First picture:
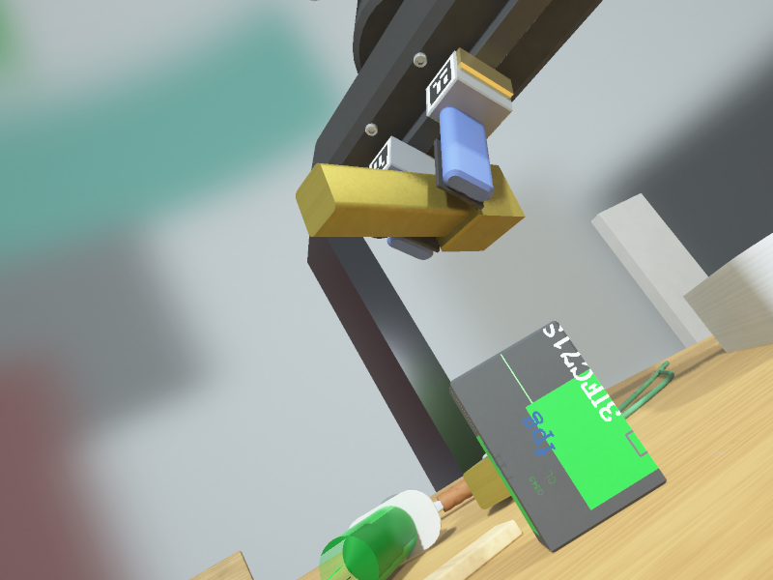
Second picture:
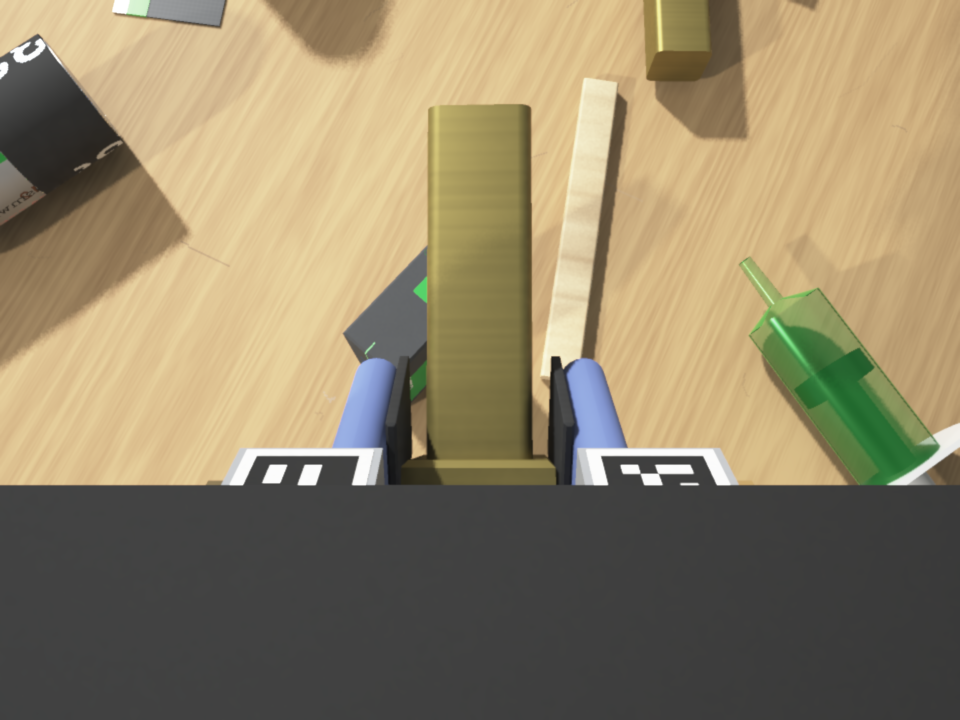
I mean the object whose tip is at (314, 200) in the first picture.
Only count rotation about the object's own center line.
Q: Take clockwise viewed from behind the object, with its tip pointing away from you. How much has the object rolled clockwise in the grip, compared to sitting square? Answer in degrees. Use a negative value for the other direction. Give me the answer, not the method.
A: -3

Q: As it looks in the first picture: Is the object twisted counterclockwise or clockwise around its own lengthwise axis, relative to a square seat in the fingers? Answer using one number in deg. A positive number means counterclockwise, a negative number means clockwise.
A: -3
